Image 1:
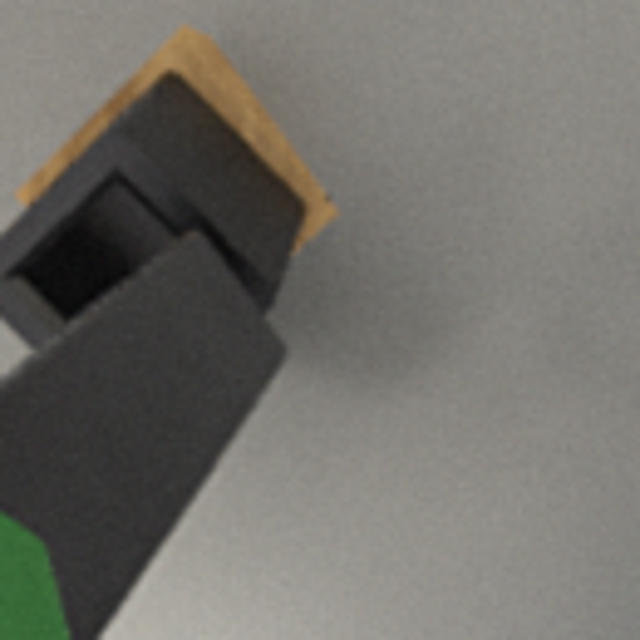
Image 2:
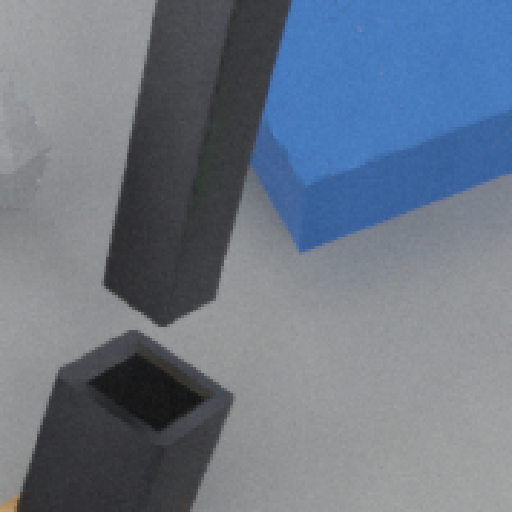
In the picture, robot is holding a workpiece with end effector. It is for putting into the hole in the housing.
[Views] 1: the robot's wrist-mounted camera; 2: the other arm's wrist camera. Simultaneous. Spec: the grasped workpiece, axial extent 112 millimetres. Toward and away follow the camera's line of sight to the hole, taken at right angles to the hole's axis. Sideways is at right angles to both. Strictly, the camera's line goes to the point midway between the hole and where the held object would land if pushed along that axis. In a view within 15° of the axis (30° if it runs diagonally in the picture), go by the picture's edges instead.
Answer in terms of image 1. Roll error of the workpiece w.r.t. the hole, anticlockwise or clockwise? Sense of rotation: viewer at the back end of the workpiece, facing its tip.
clockwise

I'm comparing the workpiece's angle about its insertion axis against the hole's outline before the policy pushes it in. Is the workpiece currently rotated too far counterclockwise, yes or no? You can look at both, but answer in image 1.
No.

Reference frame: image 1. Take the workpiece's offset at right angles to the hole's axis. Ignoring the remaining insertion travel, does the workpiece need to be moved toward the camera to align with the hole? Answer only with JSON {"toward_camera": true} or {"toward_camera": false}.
{"toward_camera": false}

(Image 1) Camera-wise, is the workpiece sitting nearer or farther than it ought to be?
nearer

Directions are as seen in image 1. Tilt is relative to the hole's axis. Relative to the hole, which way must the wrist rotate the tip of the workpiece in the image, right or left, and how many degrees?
Left, 6 degrees

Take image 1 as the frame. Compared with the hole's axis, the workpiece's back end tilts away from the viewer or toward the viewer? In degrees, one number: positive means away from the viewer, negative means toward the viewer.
-4

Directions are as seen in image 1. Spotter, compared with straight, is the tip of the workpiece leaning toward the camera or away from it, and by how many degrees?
Away from the camera, 4°

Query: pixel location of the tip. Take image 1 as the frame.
[183, 335]

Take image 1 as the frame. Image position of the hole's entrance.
[118, 287]

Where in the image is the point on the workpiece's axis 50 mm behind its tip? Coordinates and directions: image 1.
[16, 512]

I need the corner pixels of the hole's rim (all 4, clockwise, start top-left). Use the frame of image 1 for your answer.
[15, 280], [116, 184], [224, 294], [119, 386]

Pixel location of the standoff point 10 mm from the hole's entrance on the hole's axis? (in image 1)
[97, 319]

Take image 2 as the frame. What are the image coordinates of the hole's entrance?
[147, 384]

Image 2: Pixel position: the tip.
[159, 290]

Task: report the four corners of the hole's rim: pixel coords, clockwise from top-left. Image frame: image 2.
[87, 376], [138, 347], [206, 392], [157, 425]

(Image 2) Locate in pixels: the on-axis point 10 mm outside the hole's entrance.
[163, 339]

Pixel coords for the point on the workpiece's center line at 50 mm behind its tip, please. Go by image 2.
[217, 32]

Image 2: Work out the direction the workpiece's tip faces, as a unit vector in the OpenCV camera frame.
[-0.18, 0.78, 0.60]

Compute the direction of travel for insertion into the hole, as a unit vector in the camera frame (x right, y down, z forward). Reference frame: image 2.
[-0.28, 0.80, 0.53]

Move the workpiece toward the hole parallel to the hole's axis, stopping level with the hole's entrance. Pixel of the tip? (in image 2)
[138, 352]

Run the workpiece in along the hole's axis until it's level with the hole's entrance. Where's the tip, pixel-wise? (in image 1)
[206, 289]

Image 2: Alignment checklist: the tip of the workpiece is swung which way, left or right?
right

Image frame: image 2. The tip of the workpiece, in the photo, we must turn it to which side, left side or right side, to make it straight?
left

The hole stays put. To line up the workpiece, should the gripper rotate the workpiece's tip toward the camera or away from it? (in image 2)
Rotate the tip 5° toward the camera.

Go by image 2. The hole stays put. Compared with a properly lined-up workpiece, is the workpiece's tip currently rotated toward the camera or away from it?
The tip is rotated 5° away from the camera.
